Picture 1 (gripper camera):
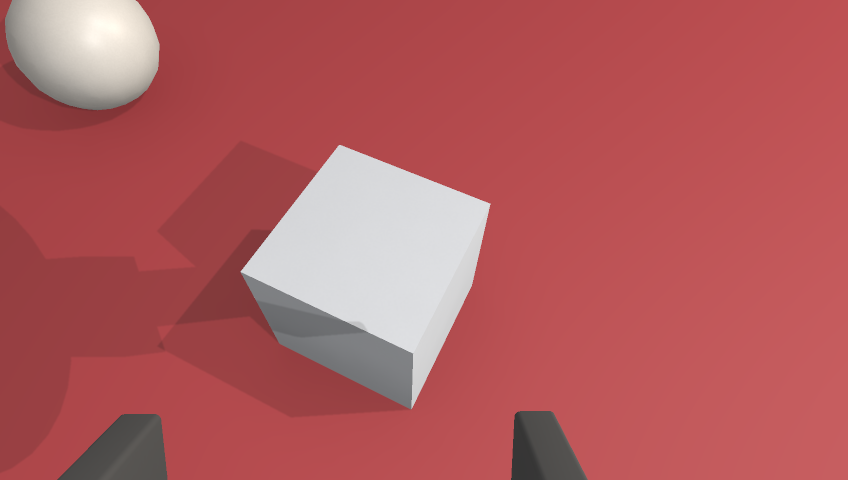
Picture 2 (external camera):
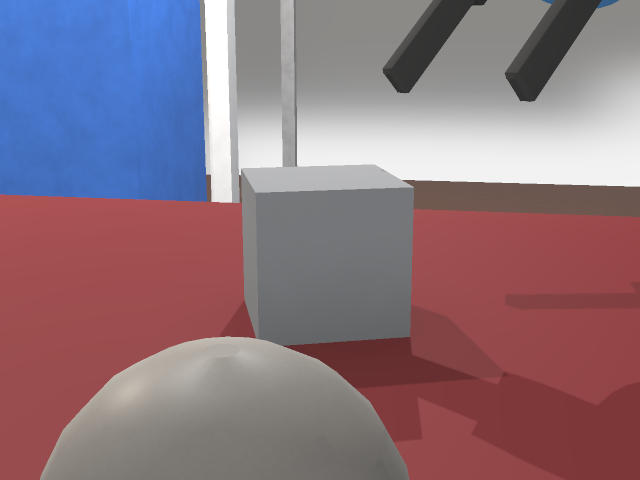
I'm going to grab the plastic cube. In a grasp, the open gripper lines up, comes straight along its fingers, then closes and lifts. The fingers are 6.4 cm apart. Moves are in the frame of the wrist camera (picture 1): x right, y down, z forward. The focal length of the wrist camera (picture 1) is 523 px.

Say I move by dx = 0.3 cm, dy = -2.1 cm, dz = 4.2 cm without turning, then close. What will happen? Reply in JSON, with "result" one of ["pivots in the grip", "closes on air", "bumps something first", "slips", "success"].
{"result": "closes on air"}

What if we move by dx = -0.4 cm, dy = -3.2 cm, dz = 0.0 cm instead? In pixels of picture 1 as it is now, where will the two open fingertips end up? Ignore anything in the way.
[147, 275] and [489, 275]

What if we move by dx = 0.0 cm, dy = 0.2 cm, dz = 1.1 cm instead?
[195, 436] and [502, 433]
